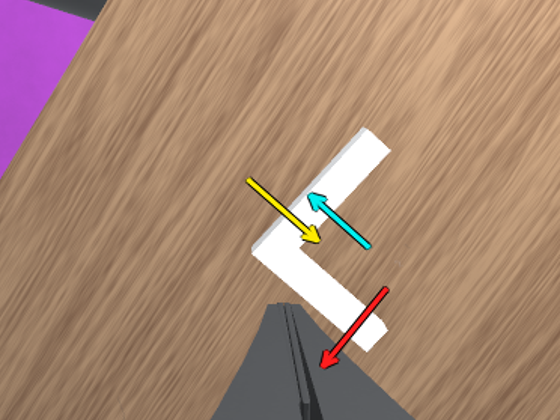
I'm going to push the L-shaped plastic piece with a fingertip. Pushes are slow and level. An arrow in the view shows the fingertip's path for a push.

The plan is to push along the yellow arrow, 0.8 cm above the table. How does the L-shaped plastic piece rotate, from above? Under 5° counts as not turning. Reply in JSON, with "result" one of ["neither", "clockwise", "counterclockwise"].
{"result": "neither"}
